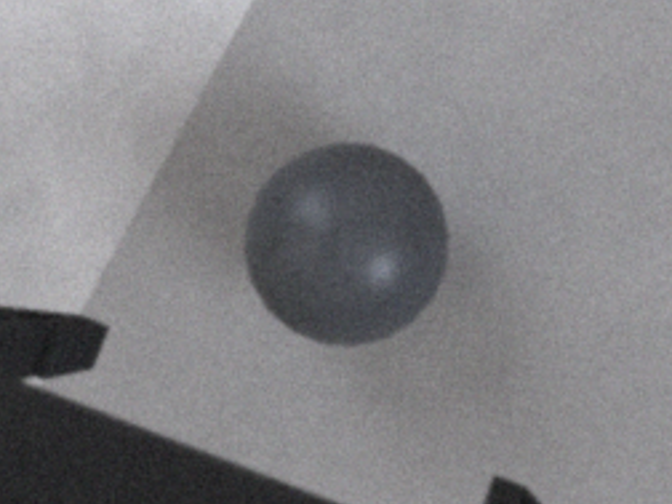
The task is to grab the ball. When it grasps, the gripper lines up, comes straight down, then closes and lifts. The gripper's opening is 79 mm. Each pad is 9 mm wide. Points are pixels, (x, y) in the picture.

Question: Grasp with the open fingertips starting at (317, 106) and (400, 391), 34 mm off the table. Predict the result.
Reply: It's held firmly, and lifts cleanly.
